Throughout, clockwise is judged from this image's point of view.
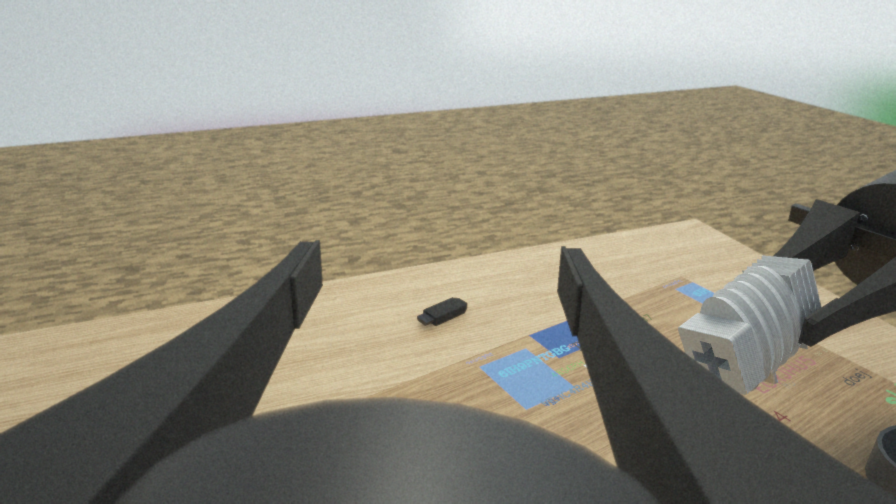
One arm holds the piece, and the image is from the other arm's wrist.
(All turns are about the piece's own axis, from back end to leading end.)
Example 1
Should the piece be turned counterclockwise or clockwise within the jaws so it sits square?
Clockwise
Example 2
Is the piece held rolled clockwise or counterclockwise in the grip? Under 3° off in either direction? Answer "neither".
Counterclockwise
